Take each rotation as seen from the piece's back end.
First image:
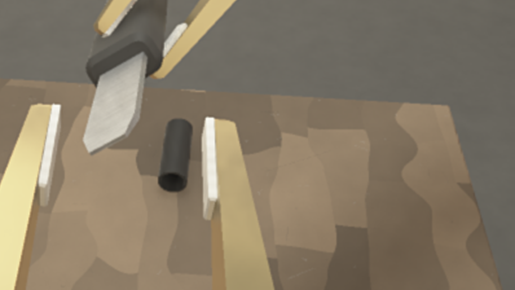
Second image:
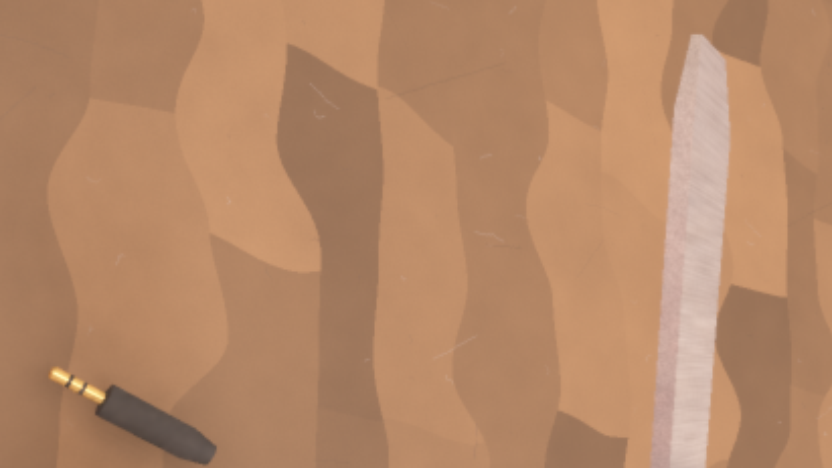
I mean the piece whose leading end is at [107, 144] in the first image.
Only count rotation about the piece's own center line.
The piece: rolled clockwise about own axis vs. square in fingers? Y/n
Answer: no
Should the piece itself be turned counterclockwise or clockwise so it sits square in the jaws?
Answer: clockwise
